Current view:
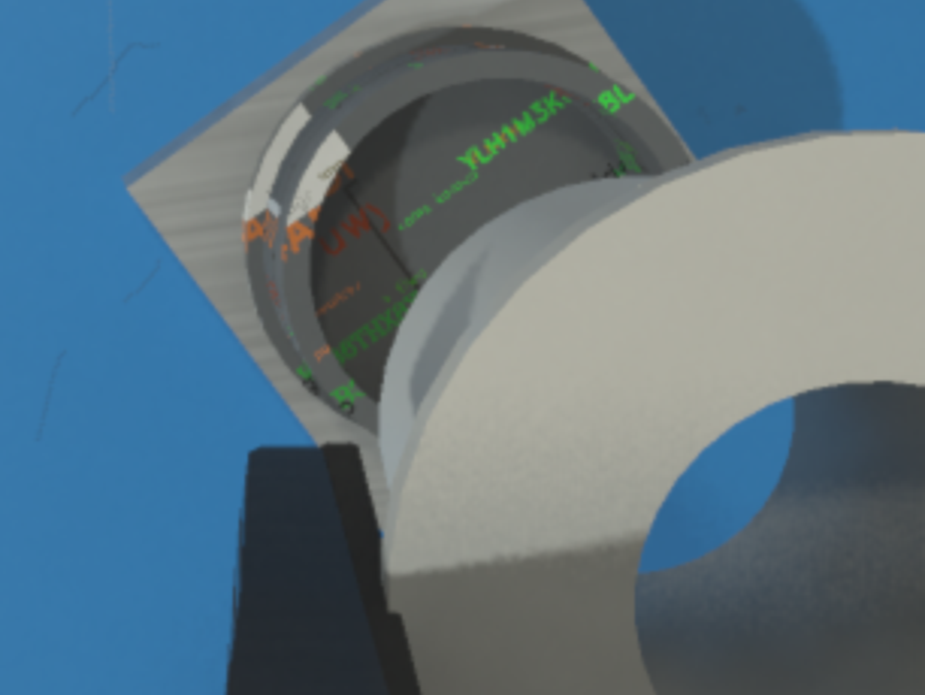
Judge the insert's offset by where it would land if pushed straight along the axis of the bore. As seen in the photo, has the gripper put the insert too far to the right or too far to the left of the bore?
It has put it too far to the left.
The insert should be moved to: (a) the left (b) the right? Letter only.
b
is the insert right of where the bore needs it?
no
